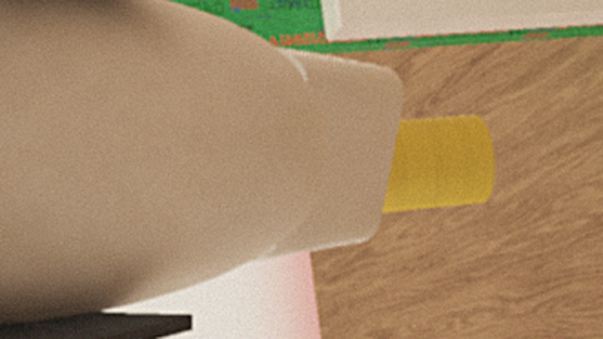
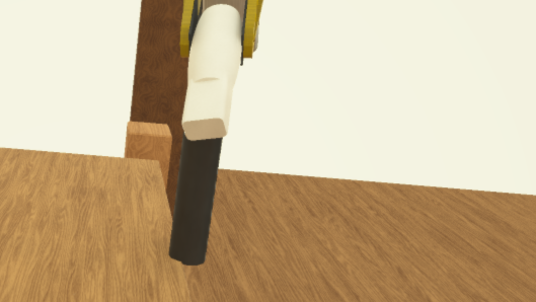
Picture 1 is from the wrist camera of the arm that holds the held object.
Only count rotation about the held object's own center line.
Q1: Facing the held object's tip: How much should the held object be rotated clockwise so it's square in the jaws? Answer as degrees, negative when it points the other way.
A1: 12
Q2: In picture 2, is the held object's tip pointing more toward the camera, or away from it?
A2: toward
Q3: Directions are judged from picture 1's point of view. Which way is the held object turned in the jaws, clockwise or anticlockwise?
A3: clockwise
